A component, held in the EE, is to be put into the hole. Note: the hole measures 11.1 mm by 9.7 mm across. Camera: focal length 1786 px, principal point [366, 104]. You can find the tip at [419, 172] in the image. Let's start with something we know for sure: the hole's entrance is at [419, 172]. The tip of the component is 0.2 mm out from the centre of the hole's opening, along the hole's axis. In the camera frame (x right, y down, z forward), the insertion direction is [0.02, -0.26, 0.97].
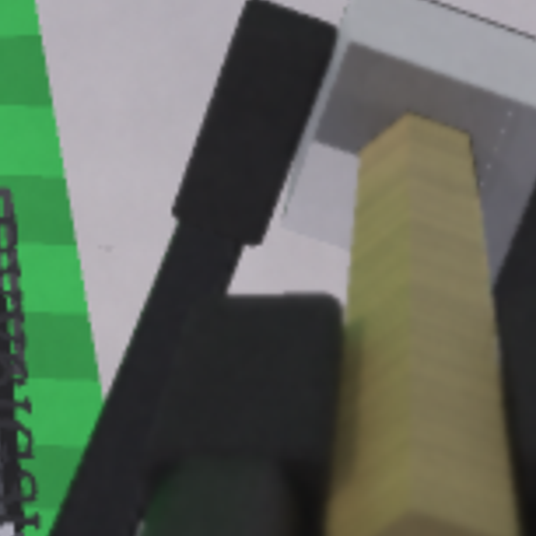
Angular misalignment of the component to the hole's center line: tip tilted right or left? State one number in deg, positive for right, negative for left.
0
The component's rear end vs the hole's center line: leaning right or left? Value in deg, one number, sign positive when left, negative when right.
0
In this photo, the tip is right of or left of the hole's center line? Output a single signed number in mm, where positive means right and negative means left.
-0.1
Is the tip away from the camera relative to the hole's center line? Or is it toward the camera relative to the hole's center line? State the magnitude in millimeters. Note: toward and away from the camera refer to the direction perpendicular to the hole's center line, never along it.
Toward, 0.1 mm
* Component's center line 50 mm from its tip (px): [425, 425]
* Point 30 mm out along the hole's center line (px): [422, 300]
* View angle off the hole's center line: 17 degrees
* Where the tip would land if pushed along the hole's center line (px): [419, 171]
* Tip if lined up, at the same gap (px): [419, 173]
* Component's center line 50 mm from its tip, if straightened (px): [425, 425]
